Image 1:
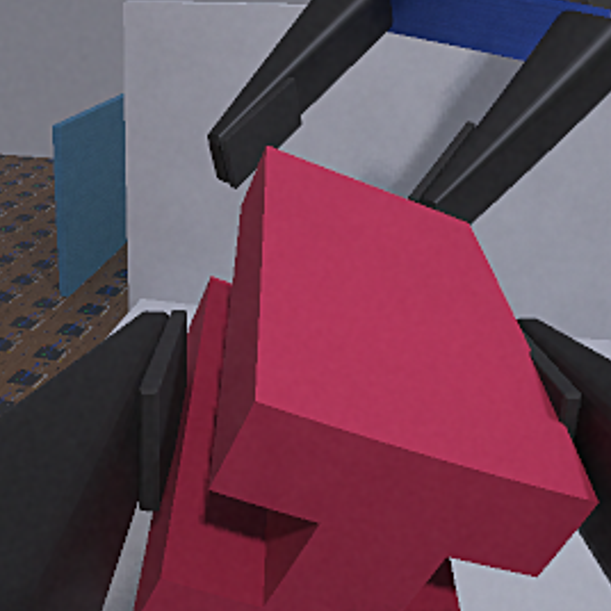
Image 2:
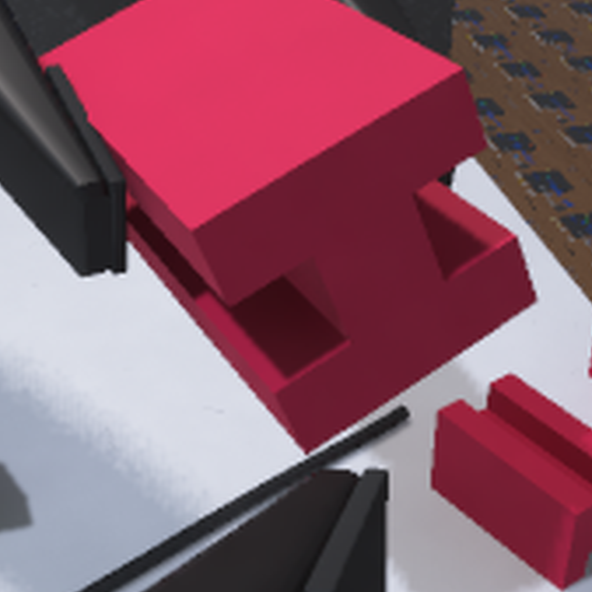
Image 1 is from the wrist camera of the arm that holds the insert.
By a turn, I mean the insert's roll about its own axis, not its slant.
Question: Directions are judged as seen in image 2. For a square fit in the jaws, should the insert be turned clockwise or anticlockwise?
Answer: Clockwise
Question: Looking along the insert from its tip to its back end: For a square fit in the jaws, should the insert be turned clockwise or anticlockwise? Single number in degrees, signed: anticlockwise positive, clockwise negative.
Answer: -20
